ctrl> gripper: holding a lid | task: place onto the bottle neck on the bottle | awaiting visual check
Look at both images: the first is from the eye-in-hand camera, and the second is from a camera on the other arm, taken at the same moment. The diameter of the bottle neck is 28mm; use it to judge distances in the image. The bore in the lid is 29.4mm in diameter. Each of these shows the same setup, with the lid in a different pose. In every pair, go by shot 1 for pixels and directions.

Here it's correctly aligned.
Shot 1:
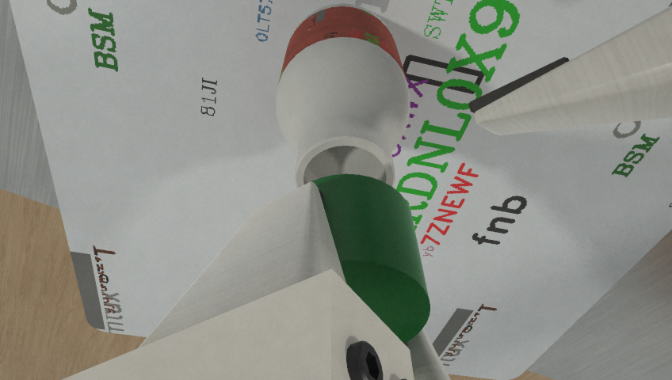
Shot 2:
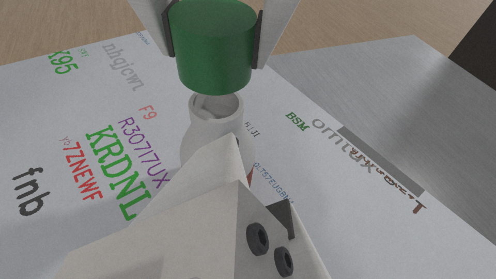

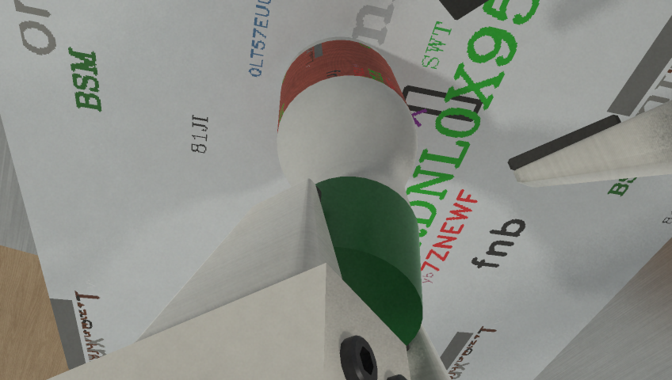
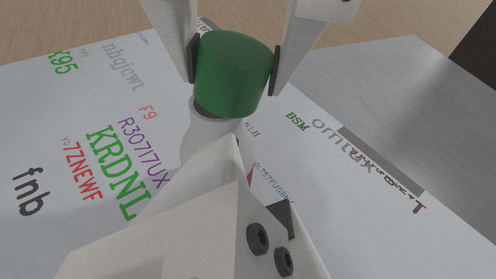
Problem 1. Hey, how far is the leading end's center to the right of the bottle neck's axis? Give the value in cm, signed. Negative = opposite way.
-0.2
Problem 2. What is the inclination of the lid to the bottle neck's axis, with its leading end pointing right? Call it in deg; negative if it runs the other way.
11
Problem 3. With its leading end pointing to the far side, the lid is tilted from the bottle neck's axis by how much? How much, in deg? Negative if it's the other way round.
7
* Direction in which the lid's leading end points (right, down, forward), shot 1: [0.13, -0.53, 0.84]

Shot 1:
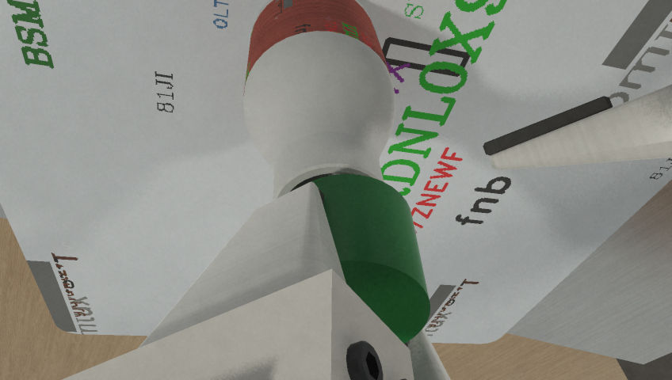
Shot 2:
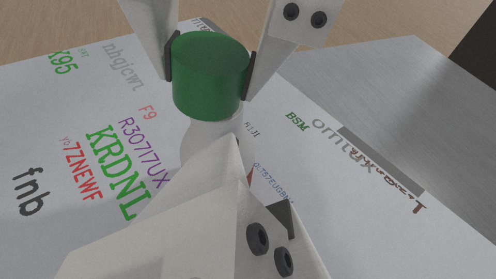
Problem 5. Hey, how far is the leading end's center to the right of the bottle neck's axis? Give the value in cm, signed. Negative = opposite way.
0.3
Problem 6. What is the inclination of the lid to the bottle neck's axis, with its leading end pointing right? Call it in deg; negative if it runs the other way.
4
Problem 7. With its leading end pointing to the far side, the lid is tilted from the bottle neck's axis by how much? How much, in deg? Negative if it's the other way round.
6
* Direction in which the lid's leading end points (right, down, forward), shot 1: [0.00, -0.63, 0.77]
